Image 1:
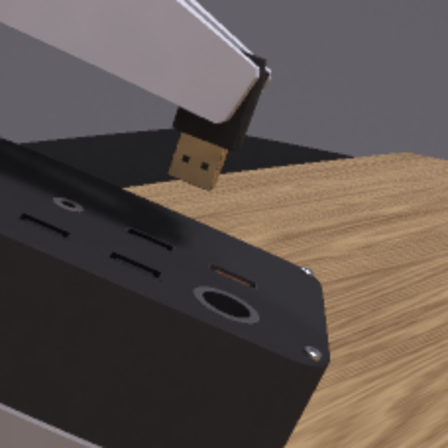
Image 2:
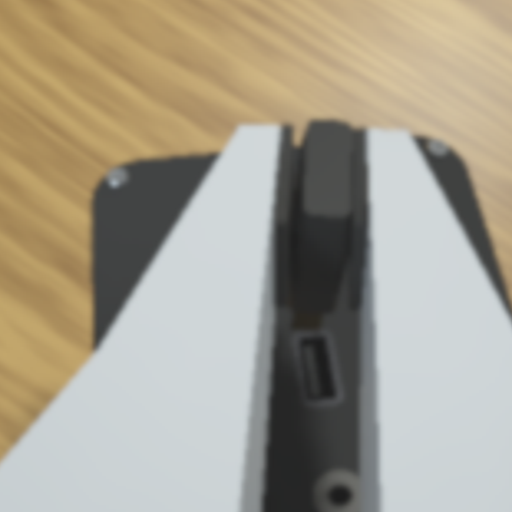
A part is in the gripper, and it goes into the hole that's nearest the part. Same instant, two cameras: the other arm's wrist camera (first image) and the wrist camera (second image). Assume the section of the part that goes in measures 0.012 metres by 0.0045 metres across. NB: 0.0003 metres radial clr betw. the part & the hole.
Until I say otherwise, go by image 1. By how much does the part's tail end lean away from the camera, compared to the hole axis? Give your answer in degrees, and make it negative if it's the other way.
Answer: -1
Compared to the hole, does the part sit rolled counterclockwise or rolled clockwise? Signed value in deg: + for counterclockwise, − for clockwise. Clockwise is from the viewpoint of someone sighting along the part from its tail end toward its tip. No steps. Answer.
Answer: -11
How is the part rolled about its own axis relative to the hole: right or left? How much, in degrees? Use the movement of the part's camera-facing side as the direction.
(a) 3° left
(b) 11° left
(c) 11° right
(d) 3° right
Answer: b
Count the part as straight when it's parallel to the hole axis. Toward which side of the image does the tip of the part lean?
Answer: Right
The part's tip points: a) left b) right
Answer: b
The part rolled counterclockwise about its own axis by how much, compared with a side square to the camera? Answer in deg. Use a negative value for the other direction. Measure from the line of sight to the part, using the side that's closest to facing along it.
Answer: -13
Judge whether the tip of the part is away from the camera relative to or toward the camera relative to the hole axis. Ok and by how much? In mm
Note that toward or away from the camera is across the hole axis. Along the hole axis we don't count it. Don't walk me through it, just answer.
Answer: away, 1.8 mm
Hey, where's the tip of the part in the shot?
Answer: x=190, y=182
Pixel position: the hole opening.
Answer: x=150, y=239
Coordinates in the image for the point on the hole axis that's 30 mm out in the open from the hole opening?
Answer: x=195, y=135
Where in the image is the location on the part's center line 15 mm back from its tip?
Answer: x=209, y=127
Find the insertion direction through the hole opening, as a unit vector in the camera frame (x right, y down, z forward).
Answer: [-0.41, 0.84, 0.35]
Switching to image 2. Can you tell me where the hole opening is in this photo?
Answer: x=317, y=367
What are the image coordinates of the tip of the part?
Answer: x=307, y=297
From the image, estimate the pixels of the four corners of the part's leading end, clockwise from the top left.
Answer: x=294, y=263, x=323, y=265, x=320, y=333, x=290, y=331
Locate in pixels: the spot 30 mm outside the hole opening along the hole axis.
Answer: x=328, y=273
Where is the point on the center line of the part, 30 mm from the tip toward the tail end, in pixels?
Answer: x=324, y=192
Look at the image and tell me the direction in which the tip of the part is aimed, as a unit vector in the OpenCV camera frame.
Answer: [-0.07, 0.61, 0.79]
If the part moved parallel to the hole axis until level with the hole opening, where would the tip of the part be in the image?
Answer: x=302, y=351
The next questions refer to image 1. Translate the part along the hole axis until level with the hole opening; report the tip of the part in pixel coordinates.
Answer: x=163, y=243
